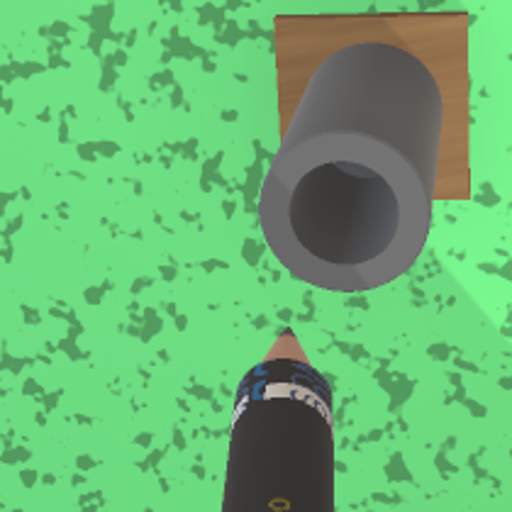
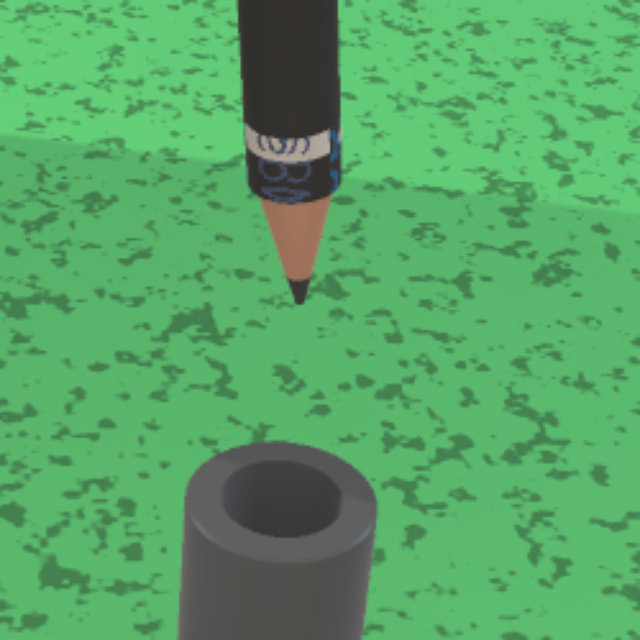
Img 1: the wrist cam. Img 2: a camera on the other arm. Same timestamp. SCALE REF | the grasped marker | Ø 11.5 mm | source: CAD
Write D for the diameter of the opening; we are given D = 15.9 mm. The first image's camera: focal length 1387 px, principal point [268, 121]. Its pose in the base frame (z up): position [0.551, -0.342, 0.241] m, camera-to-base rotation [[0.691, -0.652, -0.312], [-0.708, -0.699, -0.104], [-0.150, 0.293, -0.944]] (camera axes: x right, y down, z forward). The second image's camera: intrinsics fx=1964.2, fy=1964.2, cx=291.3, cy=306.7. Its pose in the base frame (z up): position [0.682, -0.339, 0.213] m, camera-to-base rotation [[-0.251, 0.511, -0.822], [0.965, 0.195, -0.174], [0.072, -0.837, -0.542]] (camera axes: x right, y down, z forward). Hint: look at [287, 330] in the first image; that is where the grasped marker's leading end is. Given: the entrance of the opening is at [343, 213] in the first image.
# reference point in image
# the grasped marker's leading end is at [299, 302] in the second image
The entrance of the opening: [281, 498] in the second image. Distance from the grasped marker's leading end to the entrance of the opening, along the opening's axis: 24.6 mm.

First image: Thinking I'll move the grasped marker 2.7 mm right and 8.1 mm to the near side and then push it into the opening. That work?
No. Tilt the grasped marker's back end 6.5 deg left, pivoting on its leading end. Then make that move, and push it straight in.
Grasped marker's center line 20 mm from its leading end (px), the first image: [283, 410]
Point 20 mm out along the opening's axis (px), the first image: [328, 268]
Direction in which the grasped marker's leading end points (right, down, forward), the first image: [0.04, -0.32, 0.95]
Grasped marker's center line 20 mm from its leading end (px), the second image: [294, 165]
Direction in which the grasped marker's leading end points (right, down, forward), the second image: [0.04, 0.82, 0.57]
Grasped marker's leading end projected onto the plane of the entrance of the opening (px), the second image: [286, 458]
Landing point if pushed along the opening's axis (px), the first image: [311, 257]
